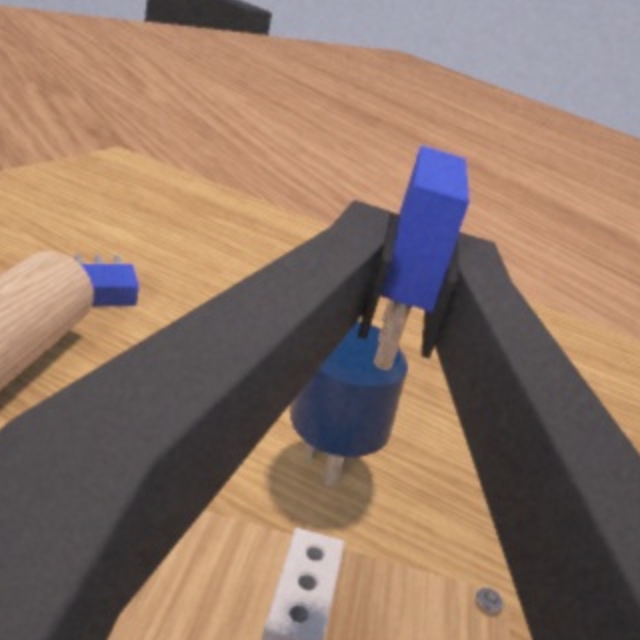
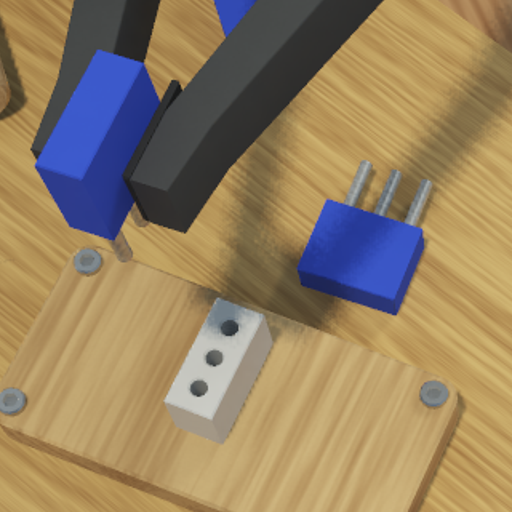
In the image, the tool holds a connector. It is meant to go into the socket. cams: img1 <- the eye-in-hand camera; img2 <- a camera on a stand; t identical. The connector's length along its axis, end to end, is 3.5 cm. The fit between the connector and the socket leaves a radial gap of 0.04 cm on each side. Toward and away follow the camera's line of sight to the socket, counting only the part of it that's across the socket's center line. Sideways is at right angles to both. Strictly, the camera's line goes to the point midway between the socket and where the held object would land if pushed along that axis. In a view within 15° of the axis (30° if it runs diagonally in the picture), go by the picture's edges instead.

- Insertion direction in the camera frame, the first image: [-0.20, 0.93, 0.30]
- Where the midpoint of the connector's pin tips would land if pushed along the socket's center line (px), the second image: (197, 350)
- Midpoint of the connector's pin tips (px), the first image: (386, 341)
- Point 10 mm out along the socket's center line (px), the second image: (206, 338)
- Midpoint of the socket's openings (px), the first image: (307, 580)
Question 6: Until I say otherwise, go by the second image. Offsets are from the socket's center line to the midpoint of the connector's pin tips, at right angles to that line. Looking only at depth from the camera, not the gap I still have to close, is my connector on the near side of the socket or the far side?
It's on the far side.
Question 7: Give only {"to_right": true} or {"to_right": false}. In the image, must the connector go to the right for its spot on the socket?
{"to_right": true}
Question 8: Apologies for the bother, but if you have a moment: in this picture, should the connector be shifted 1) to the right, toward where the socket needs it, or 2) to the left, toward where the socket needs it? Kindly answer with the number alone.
1
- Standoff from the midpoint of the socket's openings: 59 mm
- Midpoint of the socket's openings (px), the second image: (214, 357)
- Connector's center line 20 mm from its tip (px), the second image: (113, 161)
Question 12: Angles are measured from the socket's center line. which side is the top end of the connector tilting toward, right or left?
left
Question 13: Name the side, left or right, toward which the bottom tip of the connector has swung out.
right
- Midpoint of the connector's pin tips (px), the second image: (142, 220)
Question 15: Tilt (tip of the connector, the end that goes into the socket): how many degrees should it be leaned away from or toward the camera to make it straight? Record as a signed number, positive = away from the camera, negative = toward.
3°
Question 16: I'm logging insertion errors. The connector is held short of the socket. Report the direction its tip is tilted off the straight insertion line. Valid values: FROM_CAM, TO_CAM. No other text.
TO_CAM
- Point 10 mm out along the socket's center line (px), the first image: (316, 543)
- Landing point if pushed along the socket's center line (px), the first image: (326, 586)
